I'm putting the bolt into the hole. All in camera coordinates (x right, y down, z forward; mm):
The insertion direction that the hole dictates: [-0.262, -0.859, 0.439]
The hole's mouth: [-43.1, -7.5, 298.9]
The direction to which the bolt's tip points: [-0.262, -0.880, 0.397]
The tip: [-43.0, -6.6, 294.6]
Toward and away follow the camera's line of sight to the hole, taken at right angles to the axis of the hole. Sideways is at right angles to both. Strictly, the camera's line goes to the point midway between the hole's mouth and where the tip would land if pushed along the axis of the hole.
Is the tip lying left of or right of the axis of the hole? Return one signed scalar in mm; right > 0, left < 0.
-0.7
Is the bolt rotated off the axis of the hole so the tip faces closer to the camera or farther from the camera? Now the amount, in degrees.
3 deg closer
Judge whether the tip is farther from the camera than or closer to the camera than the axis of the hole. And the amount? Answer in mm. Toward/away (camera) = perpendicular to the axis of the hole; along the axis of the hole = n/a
3.5 mm closer
